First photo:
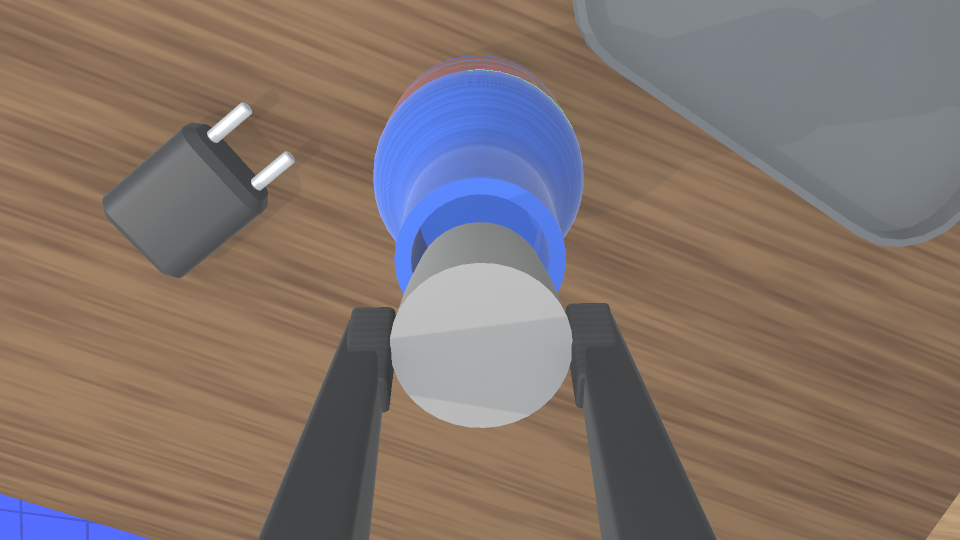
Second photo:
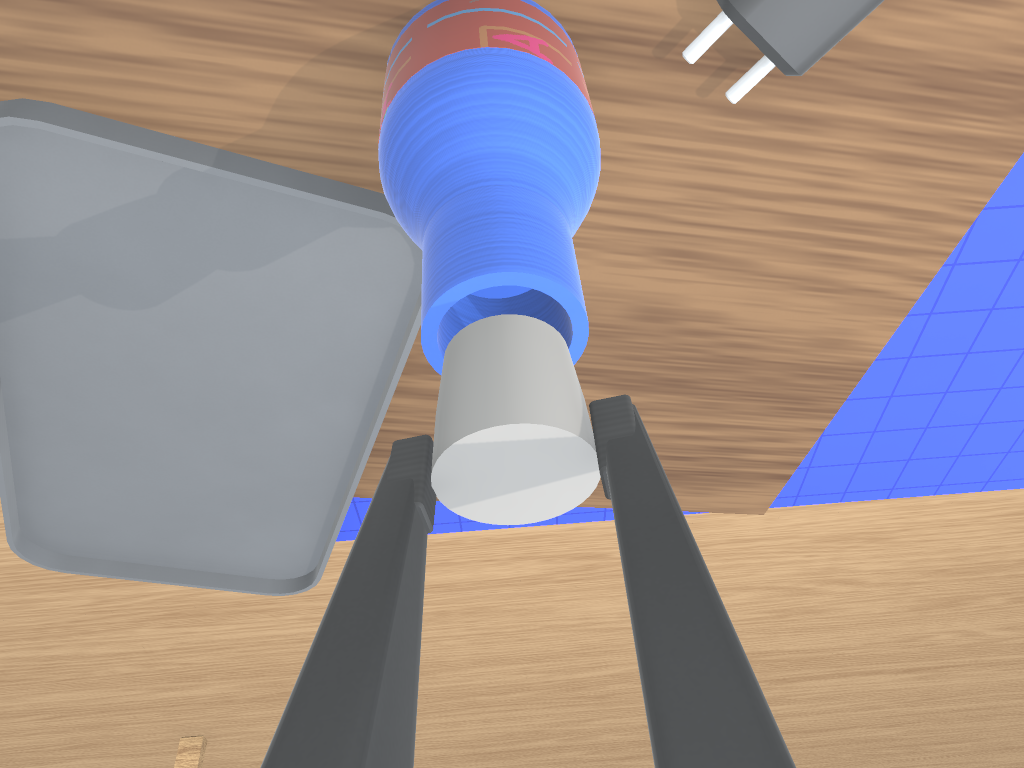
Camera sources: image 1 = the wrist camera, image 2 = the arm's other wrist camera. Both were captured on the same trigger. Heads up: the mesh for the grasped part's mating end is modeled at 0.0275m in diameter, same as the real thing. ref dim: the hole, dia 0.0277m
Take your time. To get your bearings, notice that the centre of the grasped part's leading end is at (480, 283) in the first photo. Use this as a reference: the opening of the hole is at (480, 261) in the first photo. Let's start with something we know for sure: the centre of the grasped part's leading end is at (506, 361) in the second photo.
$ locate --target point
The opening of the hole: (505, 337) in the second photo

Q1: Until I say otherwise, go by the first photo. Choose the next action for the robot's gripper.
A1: Move the grasped part 1.5 mm toward the camera. Then push it straight in.
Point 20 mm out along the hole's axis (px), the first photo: (481, 300)
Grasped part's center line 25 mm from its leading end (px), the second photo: (515, 463)
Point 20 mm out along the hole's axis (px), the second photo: (511, 412)
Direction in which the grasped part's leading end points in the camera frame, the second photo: [-0.07, -0.73, 0.68]
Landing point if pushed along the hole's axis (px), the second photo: (504, 332)
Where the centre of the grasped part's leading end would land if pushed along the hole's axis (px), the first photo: (479, 268)

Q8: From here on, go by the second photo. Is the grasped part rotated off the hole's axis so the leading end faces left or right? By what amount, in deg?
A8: 0 degrees
